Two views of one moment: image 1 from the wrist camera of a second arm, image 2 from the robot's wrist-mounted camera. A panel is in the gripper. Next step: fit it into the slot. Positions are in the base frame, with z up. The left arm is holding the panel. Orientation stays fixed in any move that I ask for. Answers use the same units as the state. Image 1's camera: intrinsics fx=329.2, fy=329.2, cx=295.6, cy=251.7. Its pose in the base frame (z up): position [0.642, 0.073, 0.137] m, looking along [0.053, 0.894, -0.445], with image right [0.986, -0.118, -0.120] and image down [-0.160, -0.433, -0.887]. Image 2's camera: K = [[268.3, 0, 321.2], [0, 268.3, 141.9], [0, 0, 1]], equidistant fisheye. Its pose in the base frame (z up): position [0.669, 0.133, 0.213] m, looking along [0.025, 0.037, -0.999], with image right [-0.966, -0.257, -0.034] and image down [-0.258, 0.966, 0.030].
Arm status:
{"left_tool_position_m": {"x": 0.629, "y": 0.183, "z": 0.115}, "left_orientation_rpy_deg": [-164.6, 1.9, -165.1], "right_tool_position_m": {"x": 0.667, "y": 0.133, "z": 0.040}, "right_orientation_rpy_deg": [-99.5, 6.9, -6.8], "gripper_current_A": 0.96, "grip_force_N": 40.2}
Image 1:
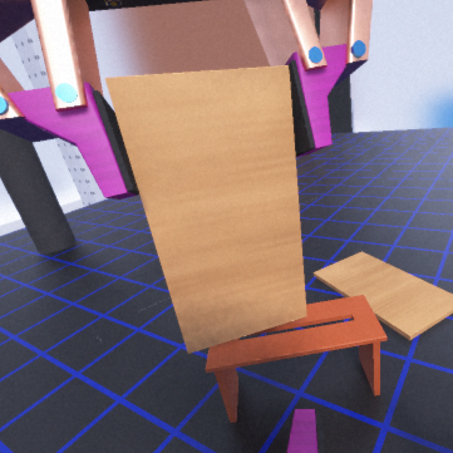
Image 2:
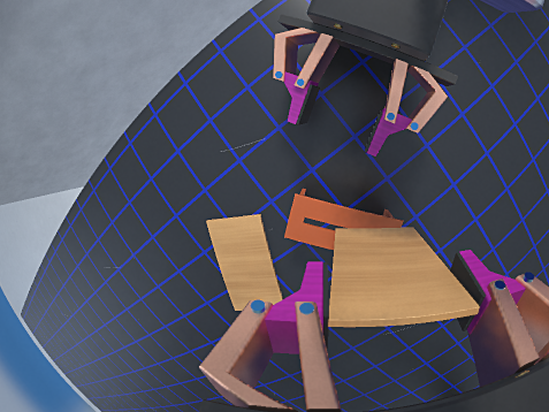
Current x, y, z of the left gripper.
{"x": 0.629, "y": 0.183, "z": 0.115}

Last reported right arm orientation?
[-99.5, 6.9, -6.8]
